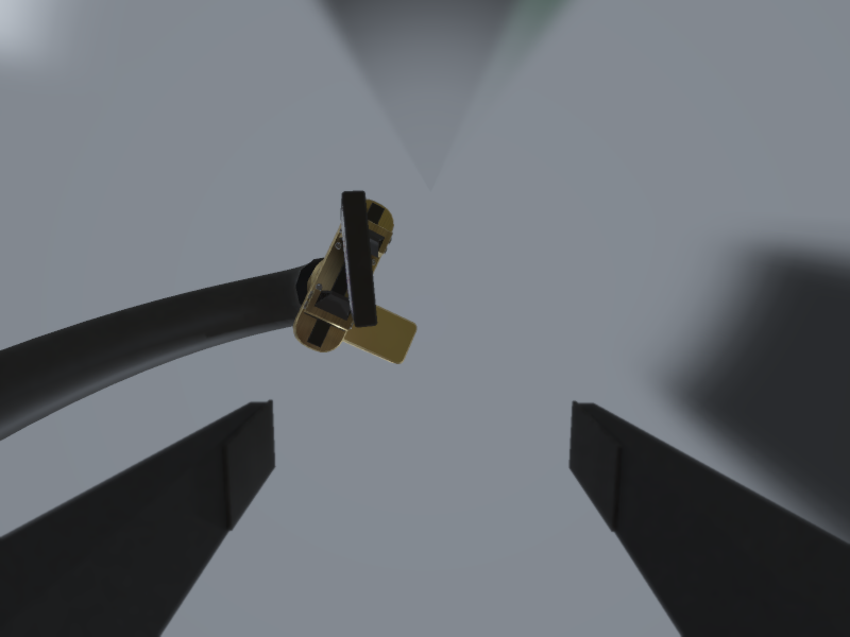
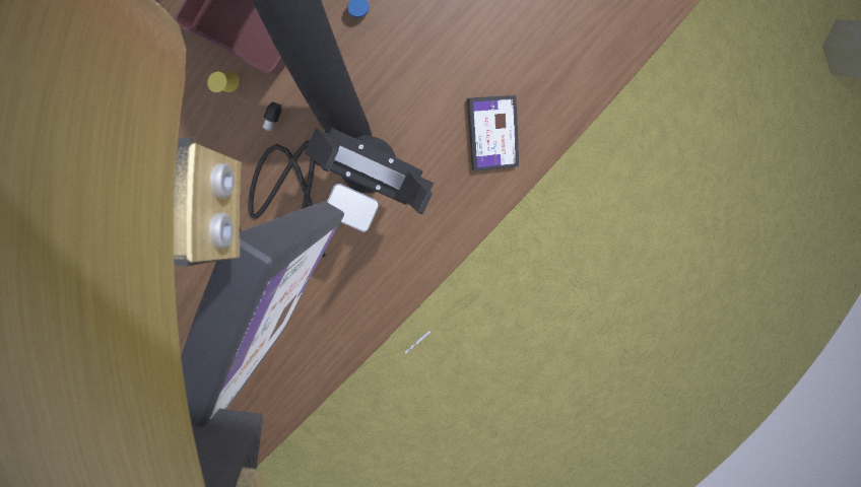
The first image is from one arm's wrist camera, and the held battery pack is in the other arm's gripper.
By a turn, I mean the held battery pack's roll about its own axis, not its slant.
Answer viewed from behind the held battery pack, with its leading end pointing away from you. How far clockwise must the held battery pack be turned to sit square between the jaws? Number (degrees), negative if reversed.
-30
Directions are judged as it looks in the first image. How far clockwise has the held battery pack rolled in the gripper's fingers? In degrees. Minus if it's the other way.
-30
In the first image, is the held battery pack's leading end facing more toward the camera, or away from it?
Toward
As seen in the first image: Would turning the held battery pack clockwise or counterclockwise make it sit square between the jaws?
Clockwise
